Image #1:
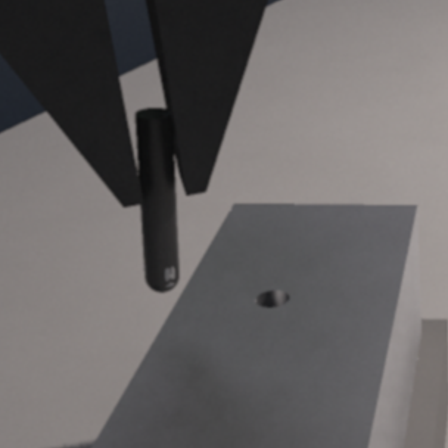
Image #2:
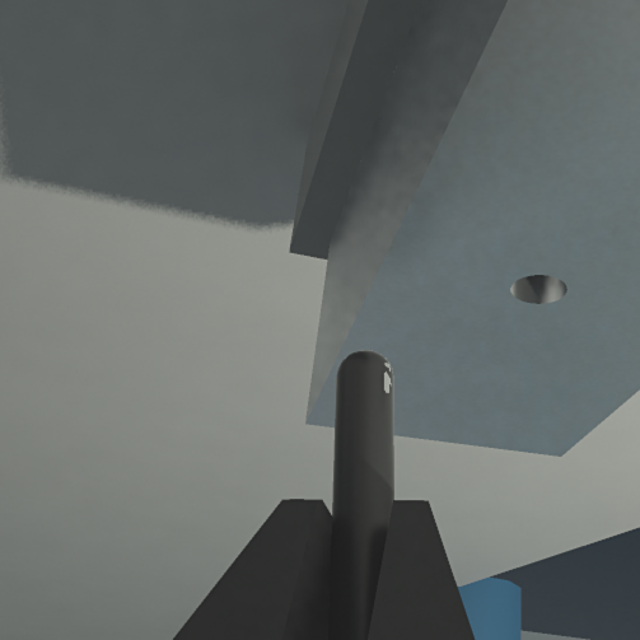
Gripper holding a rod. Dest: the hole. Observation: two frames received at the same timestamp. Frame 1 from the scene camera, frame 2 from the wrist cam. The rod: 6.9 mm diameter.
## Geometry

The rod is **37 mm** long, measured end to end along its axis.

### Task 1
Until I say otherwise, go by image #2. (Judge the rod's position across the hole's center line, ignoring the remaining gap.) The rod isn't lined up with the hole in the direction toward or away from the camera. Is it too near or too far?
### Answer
Too far
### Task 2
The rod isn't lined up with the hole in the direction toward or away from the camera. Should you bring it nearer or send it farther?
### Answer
Nearer
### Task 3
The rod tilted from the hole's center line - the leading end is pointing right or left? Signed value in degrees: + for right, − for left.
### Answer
-5
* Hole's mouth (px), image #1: (272, 298)
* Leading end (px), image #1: (163, 290)
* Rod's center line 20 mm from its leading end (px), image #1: (158, 198)
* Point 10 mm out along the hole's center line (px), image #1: (268, 256)
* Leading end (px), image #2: (365, 353)
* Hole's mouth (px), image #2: (539, 289)
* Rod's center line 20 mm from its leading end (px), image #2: (363, 509)
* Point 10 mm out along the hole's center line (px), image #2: (539, 359)
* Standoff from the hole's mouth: 7.6 mm
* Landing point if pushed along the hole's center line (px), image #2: (370, 301)
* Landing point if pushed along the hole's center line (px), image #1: (167, 323)
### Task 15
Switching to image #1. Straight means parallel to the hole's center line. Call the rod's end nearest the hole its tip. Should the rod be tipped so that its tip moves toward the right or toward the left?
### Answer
Its tip should move toward the right.
